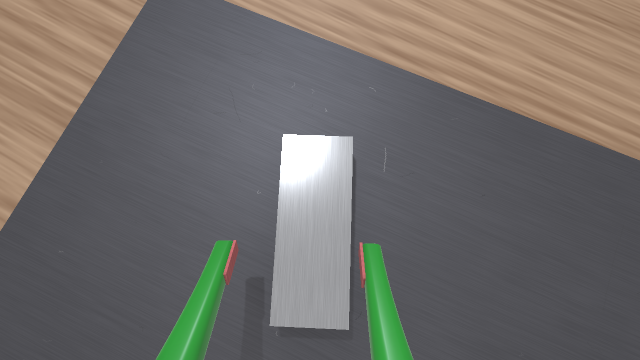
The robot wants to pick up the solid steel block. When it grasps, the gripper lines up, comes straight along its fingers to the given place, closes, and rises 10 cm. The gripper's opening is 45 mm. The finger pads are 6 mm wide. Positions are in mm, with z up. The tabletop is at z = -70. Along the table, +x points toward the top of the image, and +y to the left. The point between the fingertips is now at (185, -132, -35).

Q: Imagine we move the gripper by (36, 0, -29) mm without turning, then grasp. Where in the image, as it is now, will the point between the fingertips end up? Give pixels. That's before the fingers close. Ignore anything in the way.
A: (303, 171)

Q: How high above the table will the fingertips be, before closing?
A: 6 mm

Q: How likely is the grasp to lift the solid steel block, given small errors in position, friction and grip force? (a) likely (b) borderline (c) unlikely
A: b

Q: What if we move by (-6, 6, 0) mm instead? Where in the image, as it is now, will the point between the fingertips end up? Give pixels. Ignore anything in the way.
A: (281, 263)

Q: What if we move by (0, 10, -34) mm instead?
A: (282, 247)

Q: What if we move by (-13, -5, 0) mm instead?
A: (311, 282)

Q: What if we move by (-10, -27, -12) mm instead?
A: (367, 271)

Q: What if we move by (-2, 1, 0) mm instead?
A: (294, 252)

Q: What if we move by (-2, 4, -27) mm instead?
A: (292, 252)
